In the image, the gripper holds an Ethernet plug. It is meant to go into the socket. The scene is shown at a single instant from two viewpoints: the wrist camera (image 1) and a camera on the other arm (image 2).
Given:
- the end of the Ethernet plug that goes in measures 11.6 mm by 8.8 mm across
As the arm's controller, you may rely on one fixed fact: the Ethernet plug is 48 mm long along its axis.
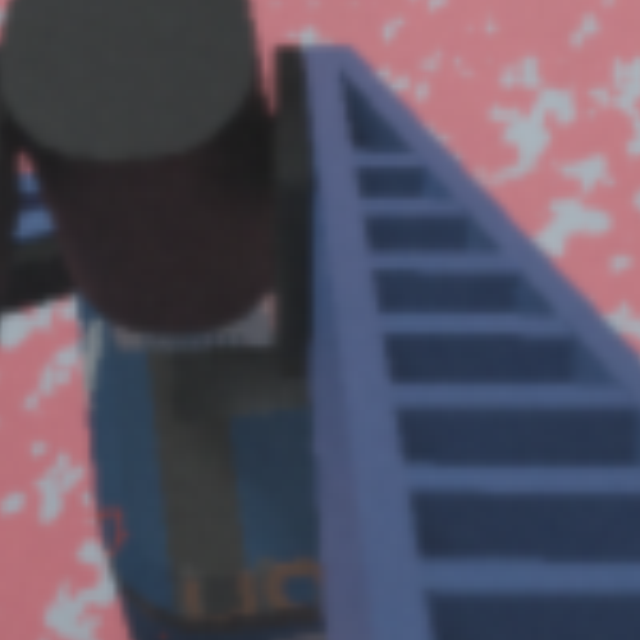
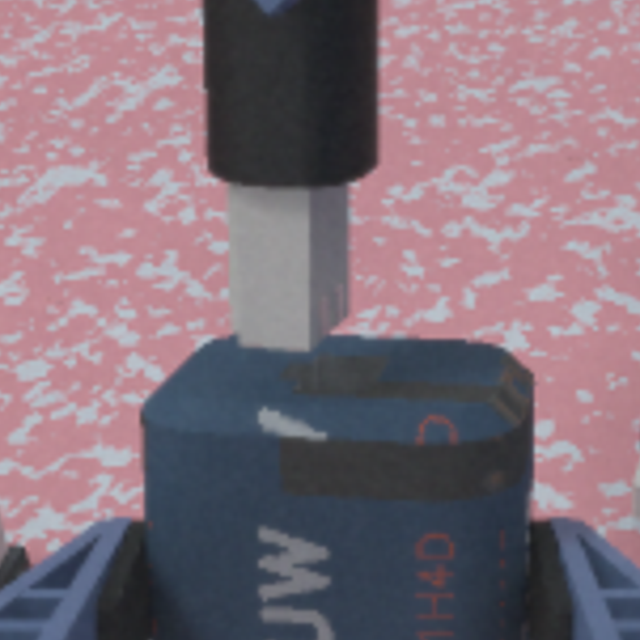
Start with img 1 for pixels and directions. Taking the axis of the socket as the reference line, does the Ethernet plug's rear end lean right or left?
Left

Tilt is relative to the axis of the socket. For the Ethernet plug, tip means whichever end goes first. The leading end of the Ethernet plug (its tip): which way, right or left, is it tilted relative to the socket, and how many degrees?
Right, 3°

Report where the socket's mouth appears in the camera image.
(249, 367)

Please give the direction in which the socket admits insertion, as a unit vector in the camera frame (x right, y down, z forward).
[0.02, 0.53, 0.85]

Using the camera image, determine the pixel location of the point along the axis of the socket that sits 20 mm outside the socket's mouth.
(242, 274)

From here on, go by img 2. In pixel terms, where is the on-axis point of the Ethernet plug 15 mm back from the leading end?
(294, 171)

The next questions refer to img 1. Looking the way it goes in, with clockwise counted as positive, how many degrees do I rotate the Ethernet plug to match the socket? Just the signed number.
-7

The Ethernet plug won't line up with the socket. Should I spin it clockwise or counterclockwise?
Spin it 7° counterclockwise.

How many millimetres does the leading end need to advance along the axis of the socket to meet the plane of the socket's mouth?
4.7 mm

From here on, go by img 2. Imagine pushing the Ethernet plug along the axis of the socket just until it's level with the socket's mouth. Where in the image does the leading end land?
(297, 381)

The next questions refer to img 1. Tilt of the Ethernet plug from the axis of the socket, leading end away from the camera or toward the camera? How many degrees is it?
1 degree away

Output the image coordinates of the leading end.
(196, 305)

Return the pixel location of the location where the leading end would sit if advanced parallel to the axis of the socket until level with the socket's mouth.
(199, 326)

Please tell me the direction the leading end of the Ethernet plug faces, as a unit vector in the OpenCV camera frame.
[0.07, 0.52, 0.85]

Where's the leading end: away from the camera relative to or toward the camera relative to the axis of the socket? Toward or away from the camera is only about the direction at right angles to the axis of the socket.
Away

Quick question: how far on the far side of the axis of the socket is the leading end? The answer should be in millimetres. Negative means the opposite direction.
3.6

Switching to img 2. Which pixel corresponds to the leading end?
(296, 331)

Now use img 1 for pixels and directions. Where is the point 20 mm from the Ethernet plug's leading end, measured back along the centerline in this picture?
(171, 210)

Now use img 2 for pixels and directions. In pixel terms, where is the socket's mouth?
(343, 372)

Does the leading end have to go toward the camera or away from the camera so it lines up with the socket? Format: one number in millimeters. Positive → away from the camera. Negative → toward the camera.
2.6

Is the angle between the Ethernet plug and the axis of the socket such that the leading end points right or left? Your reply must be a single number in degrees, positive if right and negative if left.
0
